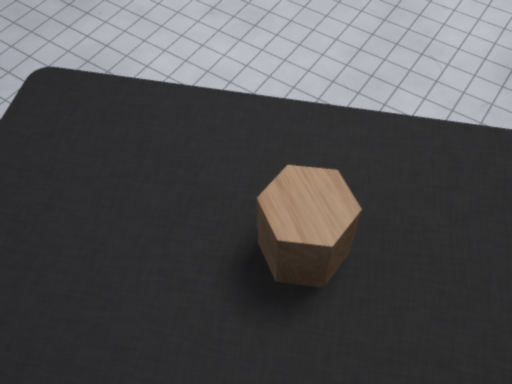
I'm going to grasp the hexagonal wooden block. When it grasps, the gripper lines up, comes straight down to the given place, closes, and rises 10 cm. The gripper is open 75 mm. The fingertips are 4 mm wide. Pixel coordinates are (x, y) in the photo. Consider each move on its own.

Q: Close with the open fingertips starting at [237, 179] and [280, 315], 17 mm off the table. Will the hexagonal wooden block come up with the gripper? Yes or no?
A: No

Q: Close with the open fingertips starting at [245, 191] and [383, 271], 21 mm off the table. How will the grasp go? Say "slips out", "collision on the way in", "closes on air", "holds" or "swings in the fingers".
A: holds

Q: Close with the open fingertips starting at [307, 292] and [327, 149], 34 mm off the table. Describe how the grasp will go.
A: It's held firmly, and lifts cleanly.

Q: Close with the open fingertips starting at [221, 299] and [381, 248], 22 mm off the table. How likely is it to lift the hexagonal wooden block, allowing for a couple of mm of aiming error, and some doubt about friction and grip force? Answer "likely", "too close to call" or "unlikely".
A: unlikely

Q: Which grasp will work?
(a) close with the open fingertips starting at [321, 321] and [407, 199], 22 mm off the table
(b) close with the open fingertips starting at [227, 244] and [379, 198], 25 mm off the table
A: (b)

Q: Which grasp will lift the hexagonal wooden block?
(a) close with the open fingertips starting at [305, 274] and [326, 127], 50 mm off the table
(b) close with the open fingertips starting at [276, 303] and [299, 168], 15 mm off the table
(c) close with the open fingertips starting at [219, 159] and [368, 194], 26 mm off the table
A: (b)

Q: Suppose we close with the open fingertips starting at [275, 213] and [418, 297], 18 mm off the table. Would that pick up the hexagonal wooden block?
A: No.
